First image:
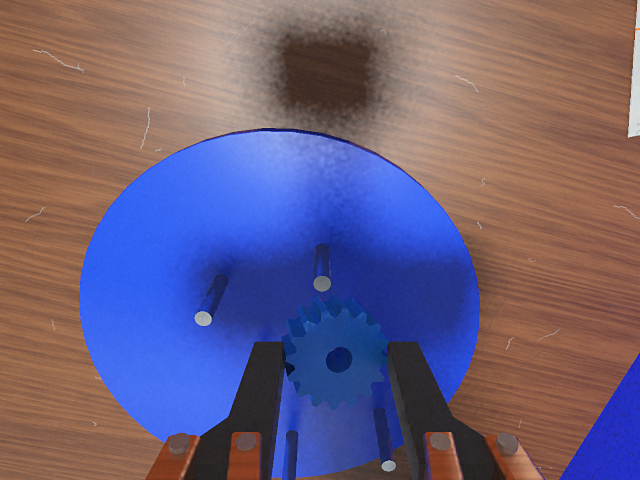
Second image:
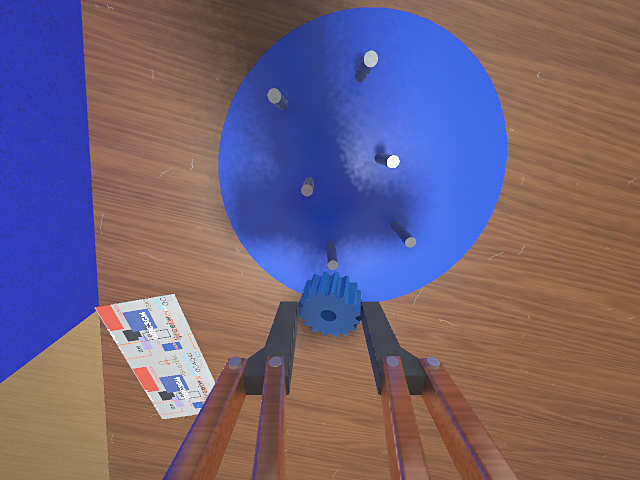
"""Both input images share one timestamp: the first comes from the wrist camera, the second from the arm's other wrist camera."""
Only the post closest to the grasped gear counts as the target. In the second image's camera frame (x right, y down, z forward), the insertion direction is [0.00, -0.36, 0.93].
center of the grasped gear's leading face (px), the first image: [328, 340]
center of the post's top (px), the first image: [322, 283]
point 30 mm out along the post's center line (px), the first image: [322, 320]
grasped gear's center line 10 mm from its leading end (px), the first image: [334, 352]
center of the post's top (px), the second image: [332, 265]
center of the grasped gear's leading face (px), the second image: [332, 294]
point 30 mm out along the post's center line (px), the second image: [335, 287]
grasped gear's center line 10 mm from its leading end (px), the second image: [330, 307]
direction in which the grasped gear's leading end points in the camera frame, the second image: [0.19, -0.53, 0.83]
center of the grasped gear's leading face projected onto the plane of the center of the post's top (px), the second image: [330, 263]
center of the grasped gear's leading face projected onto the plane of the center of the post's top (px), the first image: [326, 287]

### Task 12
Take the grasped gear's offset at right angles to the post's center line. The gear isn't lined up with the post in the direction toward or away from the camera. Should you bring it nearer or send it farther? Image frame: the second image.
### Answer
Farther

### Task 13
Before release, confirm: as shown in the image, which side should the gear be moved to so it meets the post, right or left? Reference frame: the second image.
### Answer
Right

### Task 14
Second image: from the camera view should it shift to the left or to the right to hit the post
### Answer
to the right

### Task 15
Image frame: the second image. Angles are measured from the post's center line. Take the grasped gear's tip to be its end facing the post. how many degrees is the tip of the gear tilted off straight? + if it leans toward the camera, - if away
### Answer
+11°

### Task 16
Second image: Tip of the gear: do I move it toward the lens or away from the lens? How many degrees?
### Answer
Away from the lens, 11°

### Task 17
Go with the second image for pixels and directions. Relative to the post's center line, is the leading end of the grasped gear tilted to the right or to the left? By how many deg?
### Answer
12° right

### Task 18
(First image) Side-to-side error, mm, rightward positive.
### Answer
2.0 mm
